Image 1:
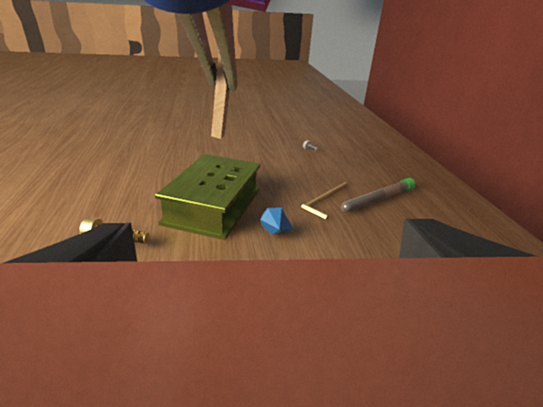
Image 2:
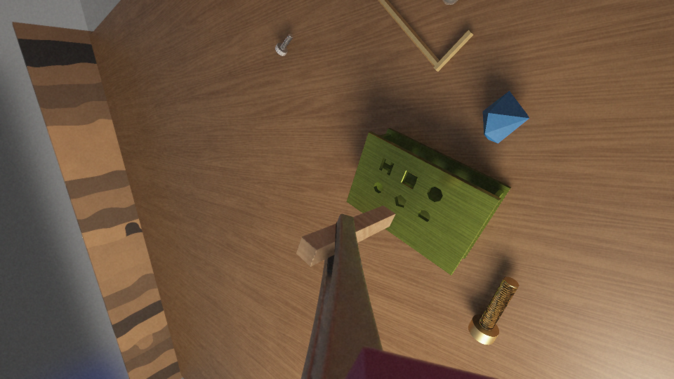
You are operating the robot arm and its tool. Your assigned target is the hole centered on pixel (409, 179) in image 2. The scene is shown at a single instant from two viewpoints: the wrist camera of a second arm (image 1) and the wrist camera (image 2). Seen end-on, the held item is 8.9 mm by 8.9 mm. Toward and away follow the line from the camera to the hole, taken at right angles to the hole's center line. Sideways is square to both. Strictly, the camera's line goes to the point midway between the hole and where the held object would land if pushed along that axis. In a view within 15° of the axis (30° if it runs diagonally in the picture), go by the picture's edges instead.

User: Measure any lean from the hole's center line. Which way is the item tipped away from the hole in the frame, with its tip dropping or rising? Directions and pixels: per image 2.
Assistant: dropping
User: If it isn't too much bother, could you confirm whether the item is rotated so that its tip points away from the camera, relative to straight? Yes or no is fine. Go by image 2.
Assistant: Yes
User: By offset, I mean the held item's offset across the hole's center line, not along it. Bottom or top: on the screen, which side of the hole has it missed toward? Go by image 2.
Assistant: bottom
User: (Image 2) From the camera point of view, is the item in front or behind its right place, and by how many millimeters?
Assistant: In front, 1.2 mm
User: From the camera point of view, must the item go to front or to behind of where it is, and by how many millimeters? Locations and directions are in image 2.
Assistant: To behind, 1.2 mm
